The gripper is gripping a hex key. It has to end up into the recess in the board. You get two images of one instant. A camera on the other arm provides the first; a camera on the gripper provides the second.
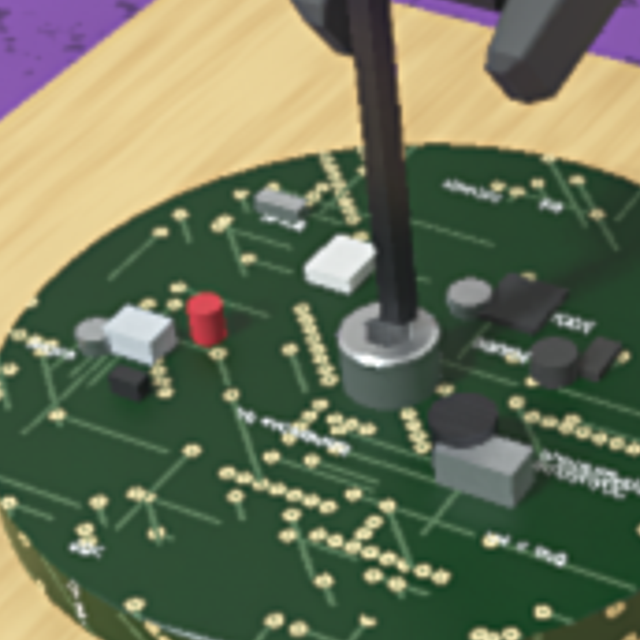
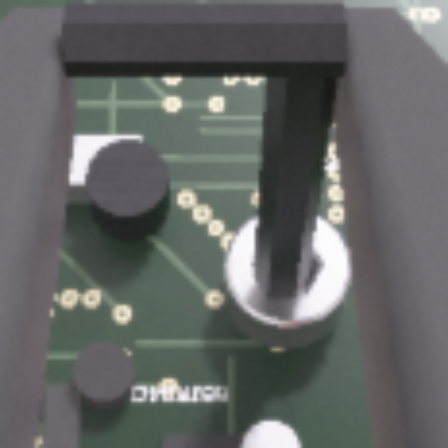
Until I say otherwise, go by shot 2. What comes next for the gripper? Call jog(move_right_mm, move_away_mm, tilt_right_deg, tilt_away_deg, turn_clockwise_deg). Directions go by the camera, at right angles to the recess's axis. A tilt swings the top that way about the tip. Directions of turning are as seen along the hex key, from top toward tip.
jog(0.6, 1.7, 0, 0, 0)
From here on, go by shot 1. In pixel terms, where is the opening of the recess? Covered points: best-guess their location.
[387, 330]
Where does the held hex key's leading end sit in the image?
[399, 315]
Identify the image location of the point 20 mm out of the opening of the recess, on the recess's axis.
[372, 184]
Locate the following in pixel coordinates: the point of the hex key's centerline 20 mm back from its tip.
[385, 168]
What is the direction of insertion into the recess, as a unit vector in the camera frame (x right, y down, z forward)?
[-0.02, 0.76, 0.65]
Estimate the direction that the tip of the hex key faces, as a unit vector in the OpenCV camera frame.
[-0.02, 0.76, 0.65]
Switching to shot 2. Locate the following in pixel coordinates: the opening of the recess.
[288, 264]
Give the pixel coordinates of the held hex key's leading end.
[280, 276]
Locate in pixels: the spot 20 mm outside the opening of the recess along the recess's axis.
[298, 177]
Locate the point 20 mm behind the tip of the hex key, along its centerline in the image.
[290, 189]
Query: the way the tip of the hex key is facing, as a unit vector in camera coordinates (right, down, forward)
[0.00, 0.44, 0.90]
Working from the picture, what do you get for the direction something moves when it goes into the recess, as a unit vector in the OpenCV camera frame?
[0.00, 0.44, 0.90]
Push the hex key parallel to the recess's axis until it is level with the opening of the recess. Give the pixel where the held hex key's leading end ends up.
[280, 281]
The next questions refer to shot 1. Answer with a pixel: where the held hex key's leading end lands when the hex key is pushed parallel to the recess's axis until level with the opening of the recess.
[400, 324]
